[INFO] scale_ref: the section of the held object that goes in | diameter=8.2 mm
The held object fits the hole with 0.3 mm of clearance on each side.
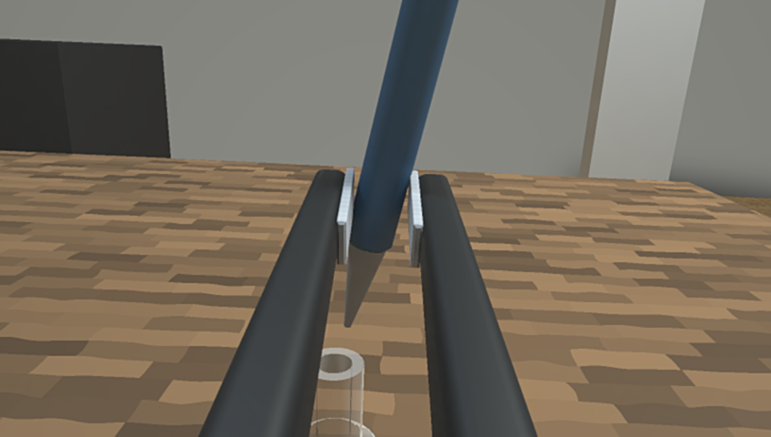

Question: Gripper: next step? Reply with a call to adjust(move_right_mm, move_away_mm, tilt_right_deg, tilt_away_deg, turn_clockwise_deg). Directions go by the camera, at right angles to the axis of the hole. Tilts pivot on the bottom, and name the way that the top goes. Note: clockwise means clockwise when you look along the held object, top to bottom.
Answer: adjust(-2.8, 8.1, -11, 2, 0)
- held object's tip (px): (347, 325)
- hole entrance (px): (334, 363)
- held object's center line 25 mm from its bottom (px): (373, 222)
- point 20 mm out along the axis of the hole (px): (335, 287)
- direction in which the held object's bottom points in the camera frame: [-0.24, 0.92, 0.31]
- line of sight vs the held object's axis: 60°
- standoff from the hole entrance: 14.6 mm
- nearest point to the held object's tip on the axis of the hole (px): (335, 309)
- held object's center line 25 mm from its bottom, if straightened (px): (349, 217)
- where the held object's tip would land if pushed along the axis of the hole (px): (346, 382)
